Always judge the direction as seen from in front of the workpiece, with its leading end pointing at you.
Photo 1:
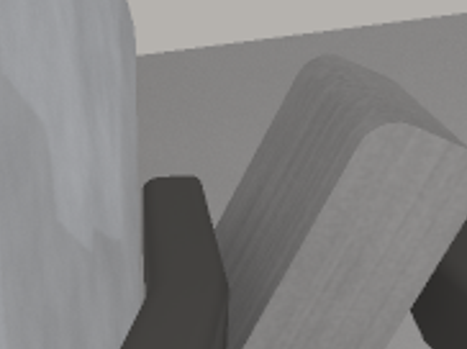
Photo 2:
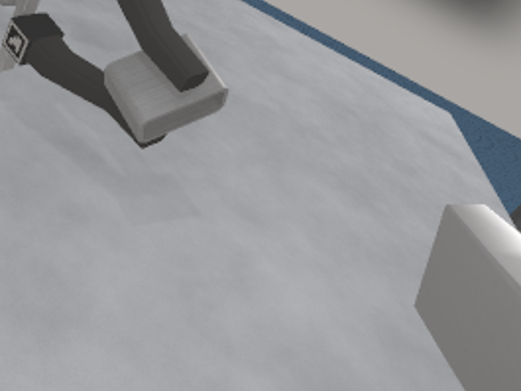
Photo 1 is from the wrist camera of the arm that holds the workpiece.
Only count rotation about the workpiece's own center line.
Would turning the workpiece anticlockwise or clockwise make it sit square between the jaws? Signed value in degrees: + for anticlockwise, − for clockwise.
-27
